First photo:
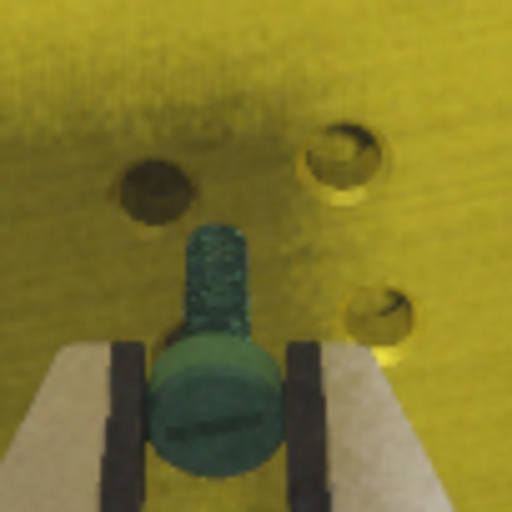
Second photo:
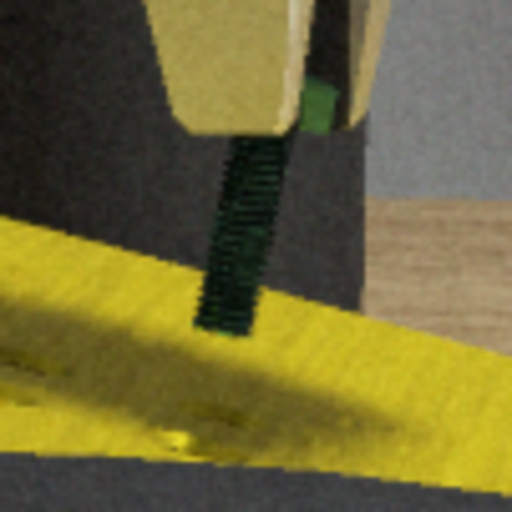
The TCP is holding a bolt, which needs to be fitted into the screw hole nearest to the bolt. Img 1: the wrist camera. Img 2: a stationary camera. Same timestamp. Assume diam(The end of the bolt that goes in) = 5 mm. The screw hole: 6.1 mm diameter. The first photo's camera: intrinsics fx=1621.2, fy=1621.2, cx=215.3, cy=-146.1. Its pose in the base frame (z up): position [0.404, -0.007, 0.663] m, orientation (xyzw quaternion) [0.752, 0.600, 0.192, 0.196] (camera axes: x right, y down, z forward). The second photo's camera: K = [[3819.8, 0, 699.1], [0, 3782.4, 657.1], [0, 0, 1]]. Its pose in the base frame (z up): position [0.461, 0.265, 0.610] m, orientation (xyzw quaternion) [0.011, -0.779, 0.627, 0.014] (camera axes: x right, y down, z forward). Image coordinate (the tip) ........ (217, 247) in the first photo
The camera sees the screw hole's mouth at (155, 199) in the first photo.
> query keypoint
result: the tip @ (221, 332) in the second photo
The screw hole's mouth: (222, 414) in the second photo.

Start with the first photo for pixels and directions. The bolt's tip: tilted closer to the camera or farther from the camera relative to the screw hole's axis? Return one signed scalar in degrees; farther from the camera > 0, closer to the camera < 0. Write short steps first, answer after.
Tip at (217, 247)
20 mm back along its center line: (215, 426)
If it were straight, that would be at (218, 413)
The difference has a component of 12.7 px farther from the camera
At about 12.73 px/mm, that's 12.7 / 12.73 = 1.0 mm
Its rear end leans asin(1.0 / 20) = 3° that way, so its tip points closer to the camera
Answer: -3

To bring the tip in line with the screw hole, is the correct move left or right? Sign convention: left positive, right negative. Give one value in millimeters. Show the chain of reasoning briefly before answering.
Tip at (217, 247), screw hole at (155, 199)
Gap along the axis ≈ 7.0 mm
Pushed straight in, it lands at (216, 200)
Its miss has a component of 61.2 px right
Scale that way ≈ 12.26 px/mm
Offset = 61.2 / 12.26 = 5.0 mm
Answer: 5.0
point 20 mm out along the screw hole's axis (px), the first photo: (146, 348)
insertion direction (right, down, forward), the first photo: [0.00, -0.32, 0.95]
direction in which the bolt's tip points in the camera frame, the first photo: [0.01, -0.36, 0.93]
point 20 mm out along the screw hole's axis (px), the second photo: (286, 165)
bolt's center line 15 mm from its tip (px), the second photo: (262, 138)
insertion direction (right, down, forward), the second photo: [-0.27, 0.94, 0.20]
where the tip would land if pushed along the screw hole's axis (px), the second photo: (199, 420)

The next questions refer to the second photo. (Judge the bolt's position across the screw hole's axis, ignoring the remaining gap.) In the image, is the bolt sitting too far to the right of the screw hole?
No

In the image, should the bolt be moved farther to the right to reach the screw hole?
Yes

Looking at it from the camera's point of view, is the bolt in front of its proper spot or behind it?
front

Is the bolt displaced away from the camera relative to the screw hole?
No
